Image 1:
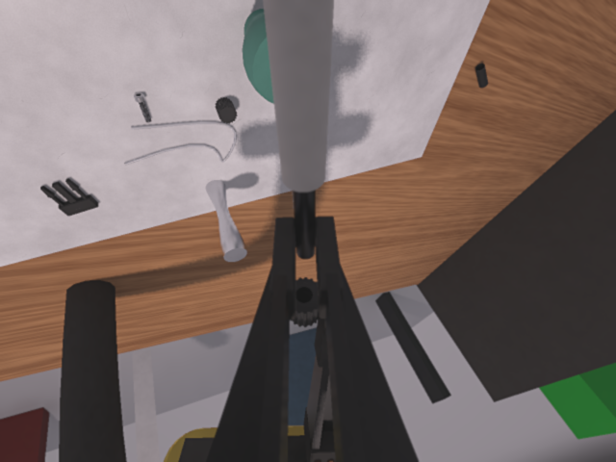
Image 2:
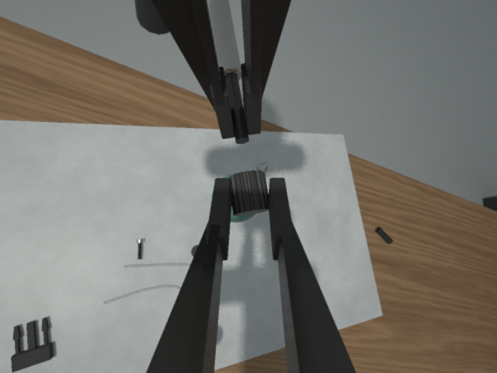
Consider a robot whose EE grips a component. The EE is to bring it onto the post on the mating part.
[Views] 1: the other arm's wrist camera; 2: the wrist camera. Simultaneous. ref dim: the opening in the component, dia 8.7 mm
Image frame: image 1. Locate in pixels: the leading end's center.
(304,294)

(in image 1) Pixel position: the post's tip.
(305,251)

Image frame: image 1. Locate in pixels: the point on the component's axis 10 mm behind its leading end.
(304,302)

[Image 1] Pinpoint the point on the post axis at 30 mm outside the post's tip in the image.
(306,282)

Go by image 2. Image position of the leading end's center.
(246,175)

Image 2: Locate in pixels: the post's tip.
(242,141)

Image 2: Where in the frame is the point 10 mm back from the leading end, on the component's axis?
(249,194)

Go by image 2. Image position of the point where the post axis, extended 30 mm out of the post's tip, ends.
(250,189)

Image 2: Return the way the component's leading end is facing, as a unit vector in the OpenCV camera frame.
[-0.16, -0.97, 0.20]

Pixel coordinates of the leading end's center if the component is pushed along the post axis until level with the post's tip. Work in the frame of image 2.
(239,134)

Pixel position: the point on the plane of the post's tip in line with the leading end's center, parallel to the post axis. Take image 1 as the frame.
(302,270)

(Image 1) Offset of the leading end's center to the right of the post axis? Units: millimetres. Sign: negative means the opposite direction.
-1.5

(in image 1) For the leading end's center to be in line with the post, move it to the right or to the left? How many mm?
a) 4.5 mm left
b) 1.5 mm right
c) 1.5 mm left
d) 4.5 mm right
b

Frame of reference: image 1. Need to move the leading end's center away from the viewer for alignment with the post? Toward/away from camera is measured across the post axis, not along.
yes

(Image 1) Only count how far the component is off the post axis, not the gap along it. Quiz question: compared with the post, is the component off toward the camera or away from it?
Toward it

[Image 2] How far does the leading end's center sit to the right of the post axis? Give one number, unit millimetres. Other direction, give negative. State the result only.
-1.1

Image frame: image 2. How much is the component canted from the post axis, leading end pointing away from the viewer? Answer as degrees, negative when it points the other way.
-1.2
